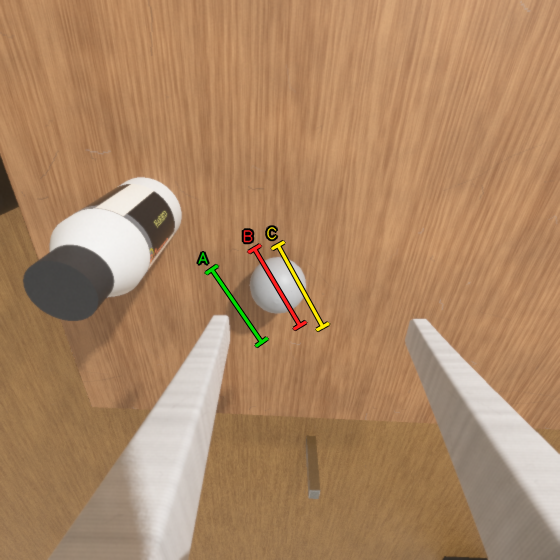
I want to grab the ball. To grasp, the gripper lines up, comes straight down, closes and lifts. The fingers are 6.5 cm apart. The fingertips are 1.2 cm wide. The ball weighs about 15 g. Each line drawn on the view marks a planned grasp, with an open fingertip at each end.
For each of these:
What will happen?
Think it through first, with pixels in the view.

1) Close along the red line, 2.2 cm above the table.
Open fingertips: (254, 248) and (299, 325)
Way in: clear.
The fingers overlap it by 1.5 cm from their tips.
Width at the pads: 3.5 cm
Once gripped, the pads press on it about 10° from head-on.
Weight: about 15 g
Center of mass: (277, 285), 0.0 cm horizontally from the middle of where it's gripped
The pads can hold that.
Answer: It's held firmly, and lifts cleanly.
